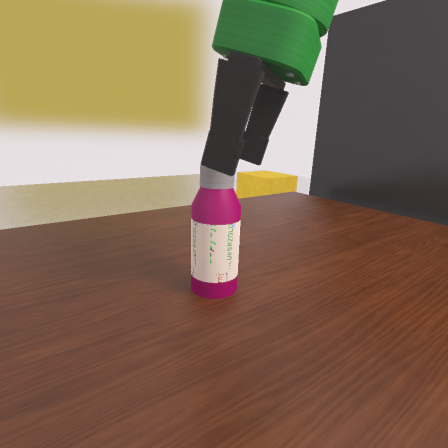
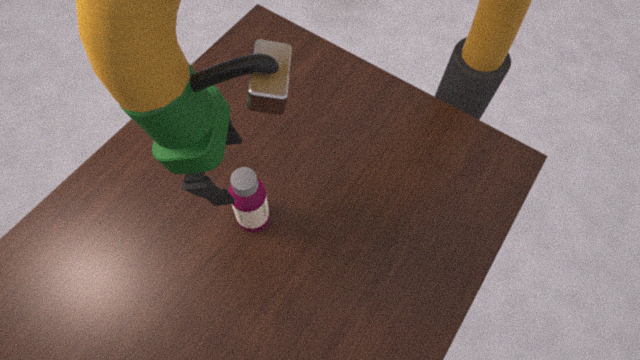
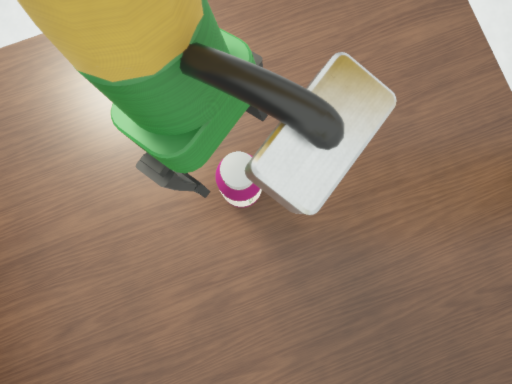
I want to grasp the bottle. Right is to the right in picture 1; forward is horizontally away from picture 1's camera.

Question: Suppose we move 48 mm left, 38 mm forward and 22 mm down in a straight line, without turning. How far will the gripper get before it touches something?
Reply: All the way
